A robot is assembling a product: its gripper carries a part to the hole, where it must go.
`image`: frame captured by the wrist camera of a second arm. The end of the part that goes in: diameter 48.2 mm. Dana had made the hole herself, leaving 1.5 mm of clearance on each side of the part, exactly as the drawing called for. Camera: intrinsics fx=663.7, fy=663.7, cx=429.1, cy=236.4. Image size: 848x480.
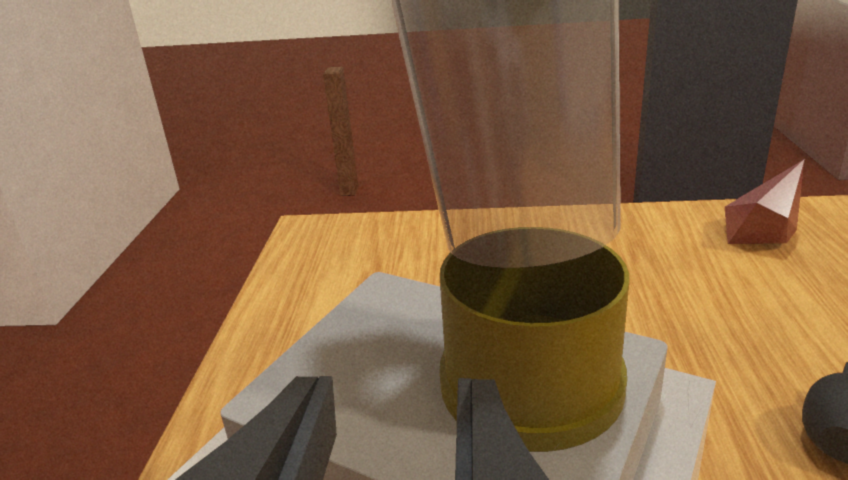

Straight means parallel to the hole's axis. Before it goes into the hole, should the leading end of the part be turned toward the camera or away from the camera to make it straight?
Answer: away
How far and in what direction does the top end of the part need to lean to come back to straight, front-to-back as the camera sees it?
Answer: 7° toward the camera
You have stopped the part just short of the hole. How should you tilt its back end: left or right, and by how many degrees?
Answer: Right, 7°
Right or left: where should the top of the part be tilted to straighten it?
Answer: right
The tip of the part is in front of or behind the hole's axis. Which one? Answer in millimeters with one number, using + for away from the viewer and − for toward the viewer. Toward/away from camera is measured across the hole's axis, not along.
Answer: 0.7
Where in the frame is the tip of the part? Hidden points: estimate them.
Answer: (531, 231)
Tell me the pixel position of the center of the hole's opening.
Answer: (532, 270)
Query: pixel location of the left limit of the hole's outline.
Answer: (444, 268)
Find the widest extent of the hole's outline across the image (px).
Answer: 180 px
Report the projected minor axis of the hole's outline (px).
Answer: 94 px
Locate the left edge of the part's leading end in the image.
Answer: (447, 239)
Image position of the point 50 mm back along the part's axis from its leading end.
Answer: (509, 48)
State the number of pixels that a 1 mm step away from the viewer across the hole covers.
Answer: 1.8
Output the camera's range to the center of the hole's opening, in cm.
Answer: 19.4 cm
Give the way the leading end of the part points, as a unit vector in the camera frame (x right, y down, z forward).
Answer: [0.16, 0.92, 0.35]
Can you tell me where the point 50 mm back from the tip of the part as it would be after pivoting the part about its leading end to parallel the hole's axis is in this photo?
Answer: (533, 50)
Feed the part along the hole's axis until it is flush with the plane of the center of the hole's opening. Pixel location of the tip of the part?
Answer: (531, 269)
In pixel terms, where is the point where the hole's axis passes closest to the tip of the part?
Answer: (532, 232)
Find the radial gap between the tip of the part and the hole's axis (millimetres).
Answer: 0.8 mm
